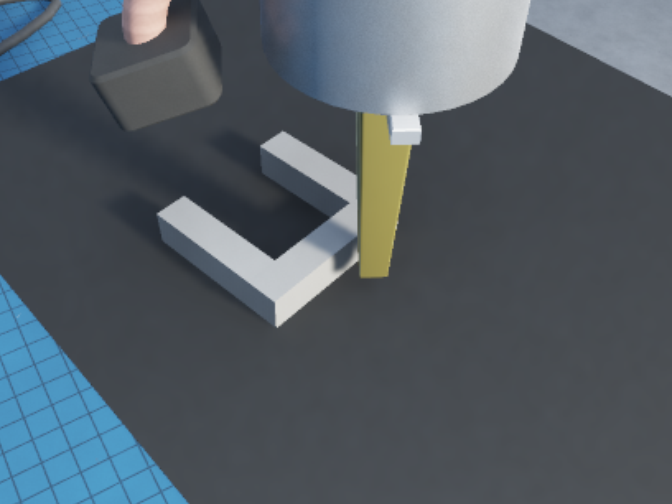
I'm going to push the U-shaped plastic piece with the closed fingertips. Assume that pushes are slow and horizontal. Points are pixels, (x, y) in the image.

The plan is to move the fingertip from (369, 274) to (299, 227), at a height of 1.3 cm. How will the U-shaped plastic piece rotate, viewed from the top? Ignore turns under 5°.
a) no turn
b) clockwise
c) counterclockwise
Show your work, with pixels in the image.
In the image, it goes mostly left.
The center of mass is at (291, 228). Projected to the push's height, it's at (290, 222).
The push's line passes through the center of mass.
Pushing left, through the center of mass, slides it with almost no turn.
Answer: a
